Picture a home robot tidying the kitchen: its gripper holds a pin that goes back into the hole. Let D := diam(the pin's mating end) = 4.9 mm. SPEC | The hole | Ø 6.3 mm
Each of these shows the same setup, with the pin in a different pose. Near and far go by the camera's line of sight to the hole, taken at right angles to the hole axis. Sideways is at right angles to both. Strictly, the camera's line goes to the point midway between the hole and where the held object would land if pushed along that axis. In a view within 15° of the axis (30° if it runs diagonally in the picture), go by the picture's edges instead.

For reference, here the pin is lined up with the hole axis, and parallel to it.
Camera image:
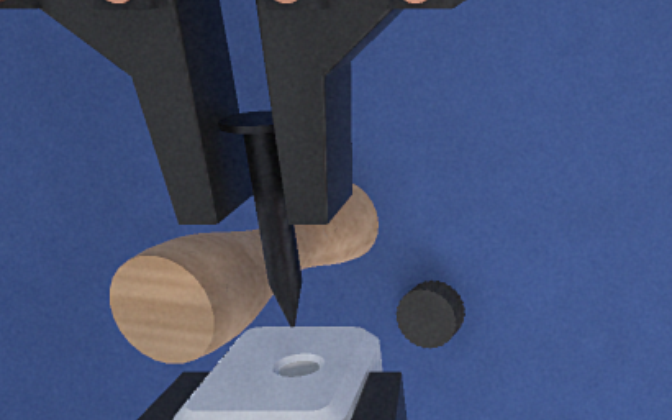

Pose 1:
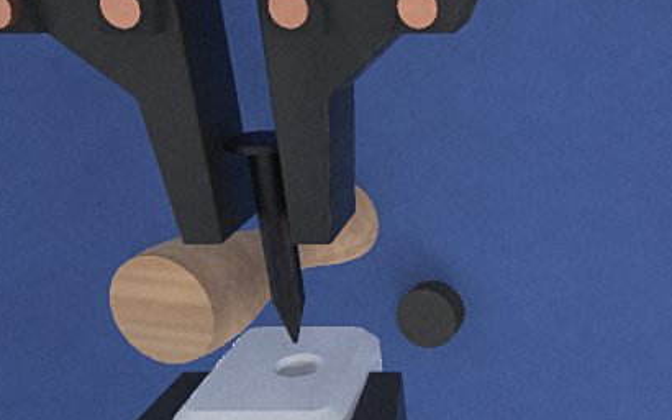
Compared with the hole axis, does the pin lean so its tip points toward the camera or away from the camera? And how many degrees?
0°

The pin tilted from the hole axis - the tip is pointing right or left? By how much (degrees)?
0°

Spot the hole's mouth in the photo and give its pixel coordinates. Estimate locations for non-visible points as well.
[298, 365]

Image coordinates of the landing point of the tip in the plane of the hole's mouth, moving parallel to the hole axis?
[299, 365]

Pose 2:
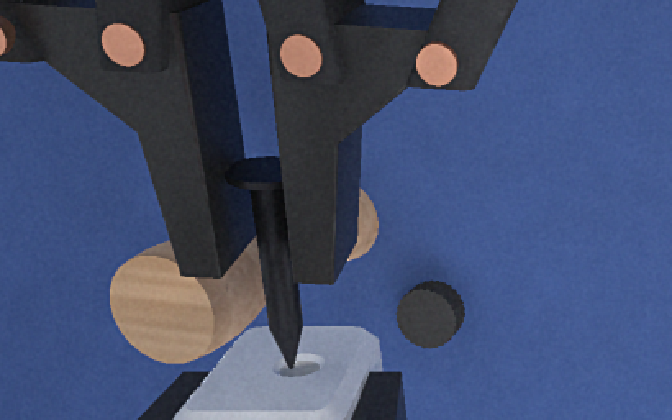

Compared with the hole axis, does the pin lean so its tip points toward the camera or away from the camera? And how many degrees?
5° away

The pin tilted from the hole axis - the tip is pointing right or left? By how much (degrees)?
2° left

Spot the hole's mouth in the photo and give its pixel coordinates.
[298, 365]

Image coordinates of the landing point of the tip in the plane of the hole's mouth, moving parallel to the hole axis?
[292, 375]

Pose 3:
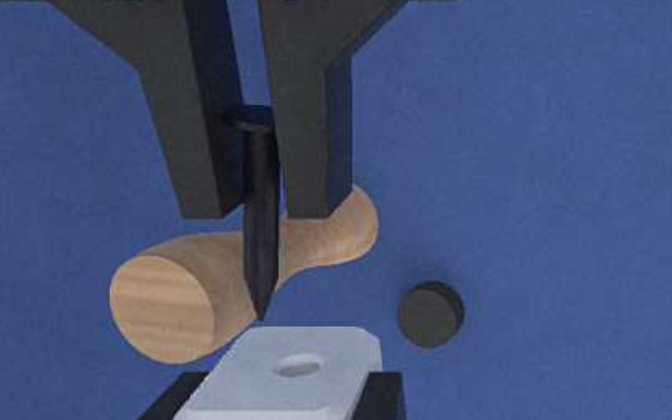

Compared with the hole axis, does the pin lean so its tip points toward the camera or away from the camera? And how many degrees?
4° away

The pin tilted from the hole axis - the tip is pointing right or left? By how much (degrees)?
9° left

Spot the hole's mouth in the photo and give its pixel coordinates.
[298, 365]

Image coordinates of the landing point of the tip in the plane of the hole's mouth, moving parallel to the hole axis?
[268, 365]

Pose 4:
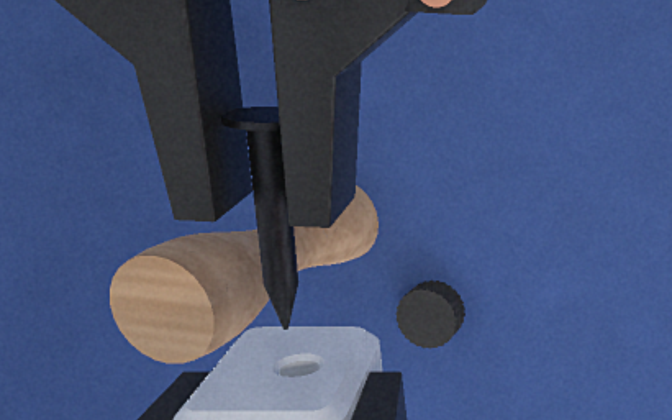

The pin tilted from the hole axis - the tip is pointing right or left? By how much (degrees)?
3° left

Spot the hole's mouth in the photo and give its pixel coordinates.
[298, 365]

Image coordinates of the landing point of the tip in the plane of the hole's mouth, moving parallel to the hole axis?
[293, 375]

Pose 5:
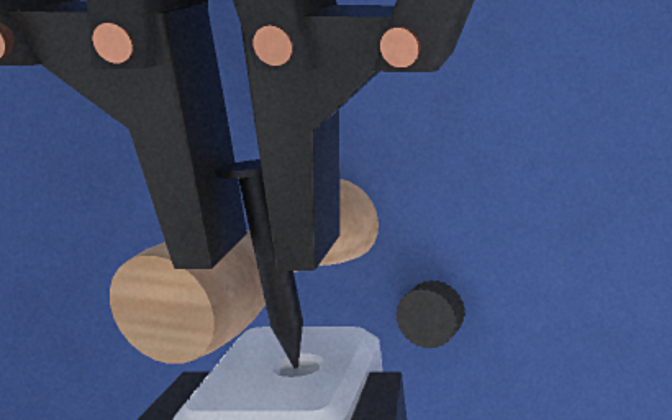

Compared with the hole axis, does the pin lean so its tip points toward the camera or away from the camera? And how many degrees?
6° toward

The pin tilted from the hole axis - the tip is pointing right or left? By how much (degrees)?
2° right

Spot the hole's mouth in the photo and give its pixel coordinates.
[298, 365]

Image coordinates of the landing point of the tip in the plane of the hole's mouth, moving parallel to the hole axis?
[296, 368]

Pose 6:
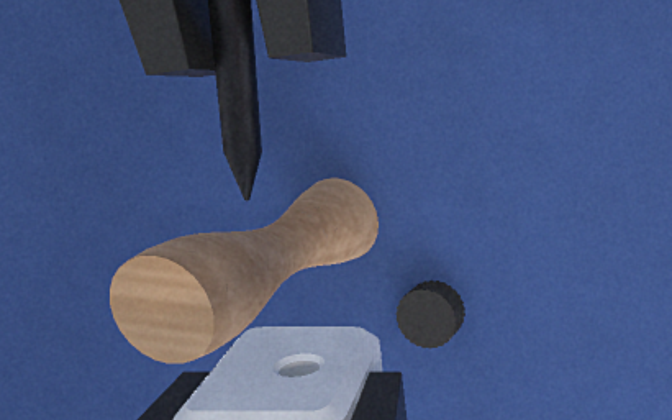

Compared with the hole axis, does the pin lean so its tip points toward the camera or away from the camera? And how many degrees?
14° away

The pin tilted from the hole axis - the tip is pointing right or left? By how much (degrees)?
4° left

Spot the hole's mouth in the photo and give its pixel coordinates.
[298, 365]

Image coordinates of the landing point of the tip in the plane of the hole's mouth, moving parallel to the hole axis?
[277, 373]

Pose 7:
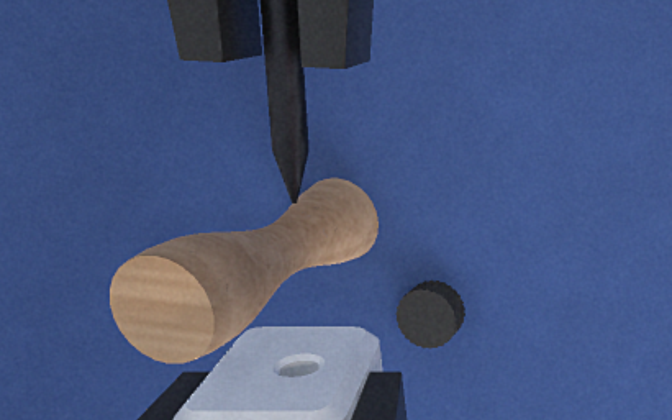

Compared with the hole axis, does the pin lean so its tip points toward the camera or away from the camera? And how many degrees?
2° toward

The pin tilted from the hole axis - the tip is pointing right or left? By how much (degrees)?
4° left

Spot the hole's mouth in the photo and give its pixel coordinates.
[298, 365]

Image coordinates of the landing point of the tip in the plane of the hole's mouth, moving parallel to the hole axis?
[319, 370]
